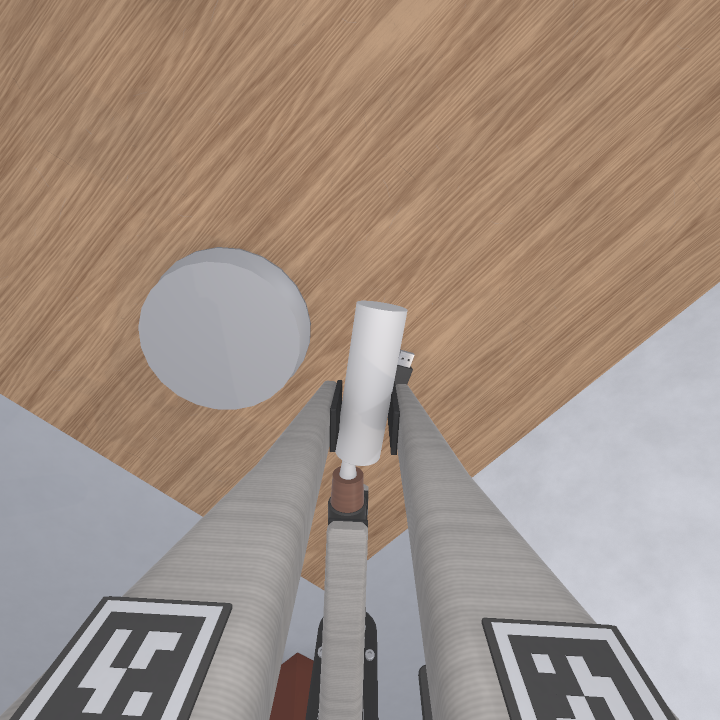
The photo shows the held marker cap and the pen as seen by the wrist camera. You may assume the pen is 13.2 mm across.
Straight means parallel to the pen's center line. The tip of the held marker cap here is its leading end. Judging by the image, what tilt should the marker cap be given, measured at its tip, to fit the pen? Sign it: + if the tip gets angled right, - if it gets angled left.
6.4°
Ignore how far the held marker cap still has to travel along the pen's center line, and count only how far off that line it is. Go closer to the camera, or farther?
Farther.
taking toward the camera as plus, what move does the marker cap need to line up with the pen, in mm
-2.4 mm
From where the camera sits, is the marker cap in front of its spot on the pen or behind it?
in front
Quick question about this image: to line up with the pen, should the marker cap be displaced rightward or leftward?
It should be displaced leftward.
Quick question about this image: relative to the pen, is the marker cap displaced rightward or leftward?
It's displaced rightward.
